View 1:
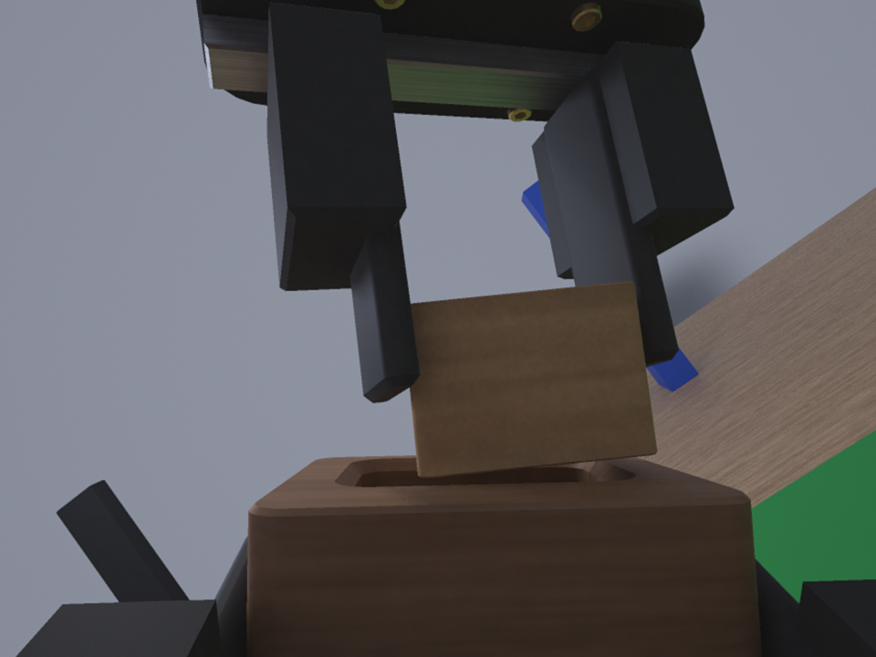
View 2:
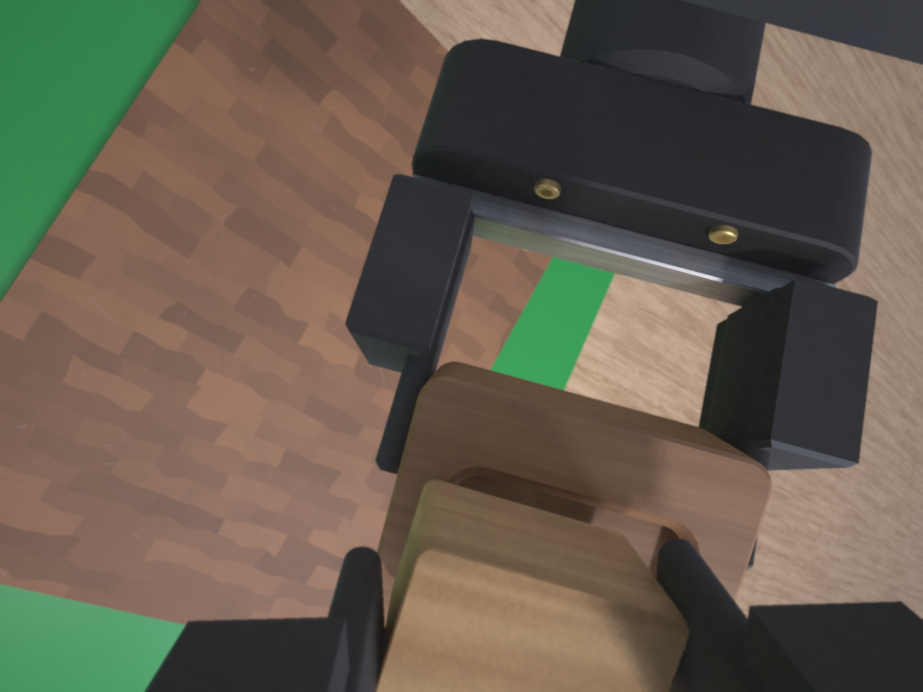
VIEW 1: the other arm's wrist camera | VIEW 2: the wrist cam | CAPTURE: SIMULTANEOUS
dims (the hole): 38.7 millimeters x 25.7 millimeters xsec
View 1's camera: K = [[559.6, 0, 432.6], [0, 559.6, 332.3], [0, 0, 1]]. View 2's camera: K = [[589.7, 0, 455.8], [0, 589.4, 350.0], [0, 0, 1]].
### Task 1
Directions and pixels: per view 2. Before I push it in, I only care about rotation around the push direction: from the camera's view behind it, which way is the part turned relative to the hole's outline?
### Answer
Clockwise
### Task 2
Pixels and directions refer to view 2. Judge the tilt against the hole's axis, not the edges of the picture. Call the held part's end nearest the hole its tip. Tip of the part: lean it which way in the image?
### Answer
Right
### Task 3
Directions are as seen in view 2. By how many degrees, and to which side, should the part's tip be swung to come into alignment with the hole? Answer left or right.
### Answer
4 degrees, right
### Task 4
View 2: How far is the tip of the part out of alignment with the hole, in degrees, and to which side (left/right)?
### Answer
4 degrees, left
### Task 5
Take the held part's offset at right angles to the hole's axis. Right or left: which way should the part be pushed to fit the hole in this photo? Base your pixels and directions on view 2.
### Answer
It should be pushed to the right.
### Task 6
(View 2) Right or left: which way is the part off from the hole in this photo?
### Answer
It's off to the left.
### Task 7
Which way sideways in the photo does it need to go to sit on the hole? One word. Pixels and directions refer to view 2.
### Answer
right
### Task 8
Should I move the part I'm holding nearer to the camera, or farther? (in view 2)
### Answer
I should move it farther.
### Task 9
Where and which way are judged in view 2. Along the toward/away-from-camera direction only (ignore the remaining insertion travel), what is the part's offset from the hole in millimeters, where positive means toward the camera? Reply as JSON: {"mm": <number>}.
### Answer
{"mm": 3.7}
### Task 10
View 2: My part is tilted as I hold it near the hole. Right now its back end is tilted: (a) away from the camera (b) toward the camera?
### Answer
a
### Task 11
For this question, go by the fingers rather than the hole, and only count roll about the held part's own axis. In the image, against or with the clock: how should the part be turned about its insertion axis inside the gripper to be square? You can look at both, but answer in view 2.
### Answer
against the clock
